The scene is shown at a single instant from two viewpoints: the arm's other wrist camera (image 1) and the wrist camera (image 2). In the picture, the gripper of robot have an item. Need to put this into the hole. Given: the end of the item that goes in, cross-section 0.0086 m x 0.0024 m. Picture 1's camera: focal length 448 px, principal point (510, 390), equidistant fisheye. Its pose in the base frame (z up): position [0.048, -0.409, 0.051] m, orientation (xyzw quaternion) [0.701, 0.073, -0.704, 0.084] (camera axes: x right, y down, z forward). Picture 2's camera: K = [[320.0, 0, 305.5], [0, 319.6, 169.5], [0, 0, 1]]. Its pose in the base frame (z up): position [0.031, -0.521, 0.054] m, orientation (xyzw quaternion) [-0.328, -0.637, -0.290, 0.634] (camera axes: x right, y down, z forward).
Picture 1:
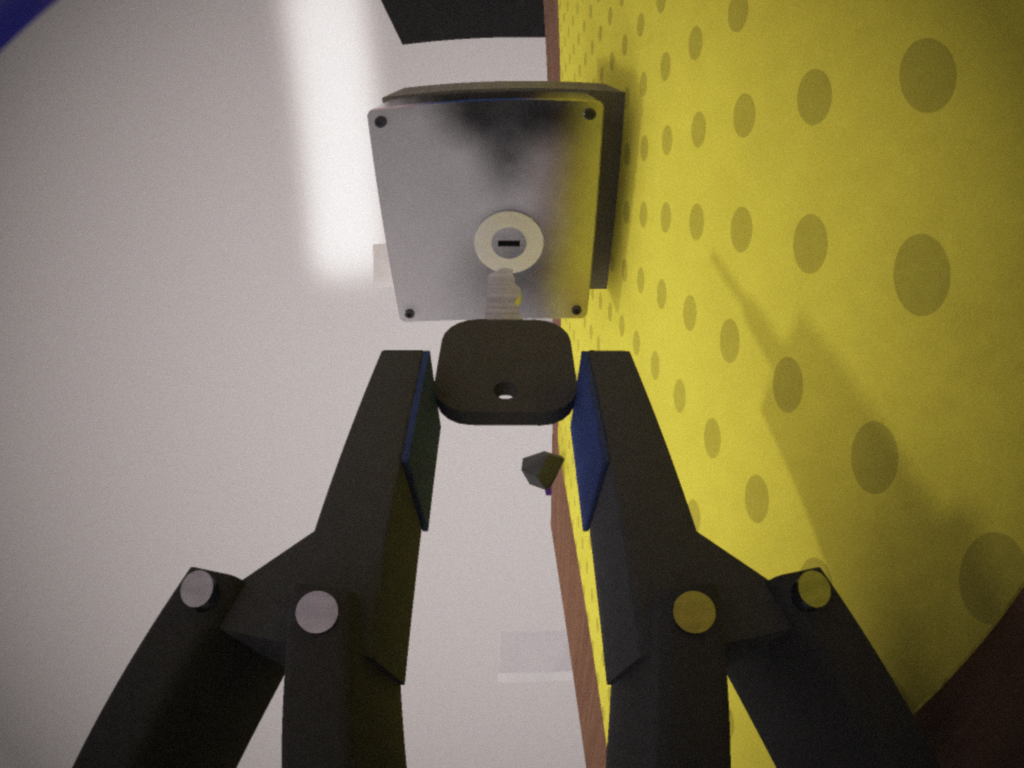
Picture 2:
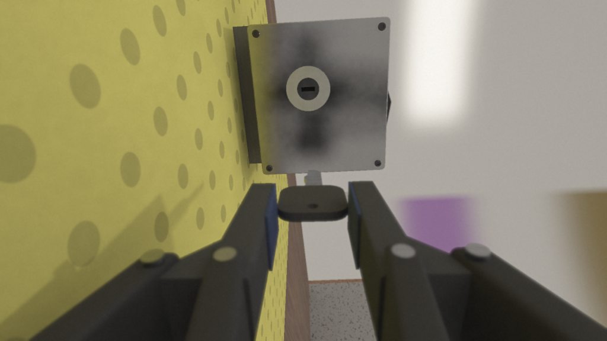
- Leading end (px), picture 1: (507, 272)
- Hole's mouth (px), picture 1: (508, 243)
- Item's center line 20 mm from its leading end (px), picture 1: (506, 323)
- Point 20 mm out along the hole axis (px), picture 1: (509, 265)
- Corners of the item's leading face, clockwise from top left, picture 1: (501, 268), (512, 268), (512, 276), (501, 276)
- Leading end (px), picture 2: (311, 172)
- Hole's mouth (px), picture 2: (308, 89)
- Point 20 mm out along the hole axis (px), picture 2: (308, 93)
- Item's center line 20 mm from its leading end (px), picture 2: (311, 188)
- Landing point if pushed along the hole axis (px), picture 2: (310, 131)
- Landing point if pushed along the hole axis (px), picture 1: (507, 179)
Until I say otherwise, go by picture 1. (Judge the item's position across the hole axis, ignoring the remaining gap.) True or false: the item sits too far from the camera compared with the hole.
False
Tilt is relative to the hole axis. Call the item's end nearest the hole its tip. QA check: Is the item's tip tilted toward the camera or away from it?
The tip is tilted 2° toward the camera.
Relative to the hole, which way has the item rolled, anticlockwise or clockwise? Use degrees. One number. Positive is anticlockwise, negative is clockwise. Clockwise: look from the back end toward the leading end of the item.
-1
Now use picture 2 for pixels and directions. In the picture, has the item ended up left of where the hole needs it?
No
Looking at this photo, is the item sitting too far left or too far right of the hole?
It's sitting too far right.
